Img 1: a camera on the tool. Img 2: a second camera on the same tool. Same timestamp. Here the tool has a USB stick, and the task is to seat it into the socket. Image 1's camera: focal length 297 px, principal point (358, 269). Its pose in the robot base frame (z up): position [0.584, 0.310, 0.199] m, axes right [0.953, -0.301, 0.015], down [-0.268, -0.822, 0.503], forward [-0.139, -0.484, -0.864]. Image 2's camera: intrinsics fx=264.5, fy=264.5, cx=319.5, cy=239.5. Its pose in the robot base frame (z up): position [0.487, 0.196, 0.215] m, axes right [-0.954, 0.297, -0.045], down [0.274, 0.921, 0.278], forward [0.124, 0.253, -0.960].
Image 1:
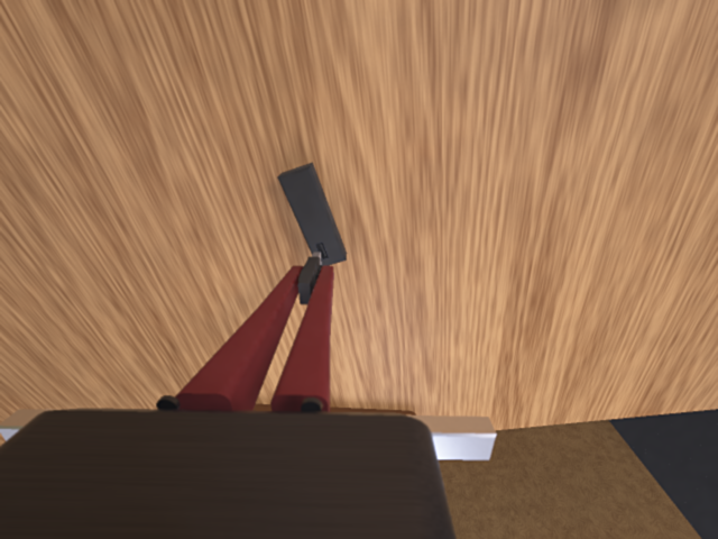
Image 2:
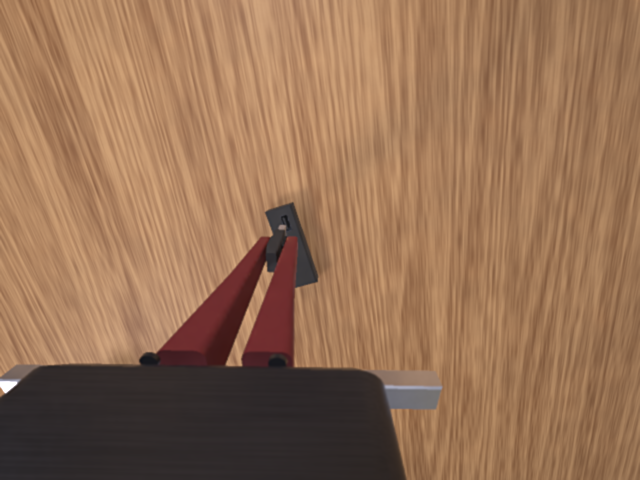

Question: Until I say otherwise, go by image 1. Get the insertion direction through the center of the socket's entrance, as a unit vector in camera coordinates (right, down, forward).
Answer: [-0.02, -0.50, 0.86]
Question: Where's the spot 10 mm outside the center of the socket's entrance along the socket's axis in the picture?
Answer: (320, 257)
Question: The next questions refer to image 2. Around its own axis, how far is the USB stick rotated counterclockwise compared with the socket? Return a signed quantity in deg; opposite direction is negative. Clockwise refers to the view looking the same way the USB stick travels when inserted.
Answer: -18
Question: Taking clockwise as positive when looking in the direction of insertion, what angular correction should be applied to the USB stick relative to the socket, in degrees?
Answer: -18°
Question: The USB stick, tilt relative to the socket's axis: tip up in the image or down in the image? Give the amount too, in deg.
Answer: Up, 7°
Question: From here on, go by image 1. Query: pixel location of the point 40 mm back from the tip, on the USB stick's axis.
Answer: (306, 289)
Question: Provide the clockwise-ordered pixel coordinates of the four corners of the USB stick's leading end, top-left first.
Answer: (313, 251), (320, 251), (321, 269), (314, 269)
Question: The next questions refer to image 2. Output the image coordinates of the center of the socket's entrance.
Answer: (286, 223)
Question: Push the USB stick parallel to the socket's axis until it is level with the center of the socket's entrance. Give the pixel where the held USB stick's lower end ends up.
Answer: (287, 226)
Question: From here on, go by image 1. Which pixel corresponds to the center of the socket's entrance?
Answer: (322, 251)
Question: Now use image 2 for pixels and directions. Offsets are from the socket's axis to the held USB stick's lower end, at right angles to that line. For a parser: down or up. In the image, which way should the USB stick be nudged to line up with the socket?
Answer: up
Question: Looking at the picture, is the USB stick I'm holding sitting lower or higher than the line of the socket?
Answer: lower
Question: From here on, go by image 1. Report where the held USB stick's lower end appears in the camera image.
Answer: (317, 260)
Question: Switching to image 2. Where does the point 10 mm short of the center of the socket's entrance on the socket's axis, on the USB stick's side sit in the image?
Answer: (283, 226)
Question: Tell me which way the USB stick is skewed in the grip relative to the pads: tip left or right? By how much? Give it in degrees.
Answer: 0°
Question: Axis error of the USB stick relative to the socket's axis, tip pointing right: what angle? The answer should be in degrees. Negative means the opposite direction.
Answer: -2
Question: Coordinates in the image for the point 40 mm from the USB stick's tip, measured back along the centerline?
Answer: (273, 258)
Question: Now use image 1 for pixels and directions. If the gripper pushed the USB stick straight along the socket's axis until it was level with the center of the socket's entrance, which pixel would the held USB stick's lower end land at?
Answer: (320, 247)
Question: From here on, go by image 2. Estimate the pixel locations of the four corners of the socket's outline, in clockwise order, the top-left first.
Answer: (280, 216), (286, 214), (291, 229), (285, 231)
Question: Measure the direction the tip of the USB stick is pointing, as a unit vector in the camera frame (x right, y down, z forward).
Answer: [0.01, -0.39, 0.92]
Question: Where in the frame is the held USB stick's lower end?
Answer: (283, 232)
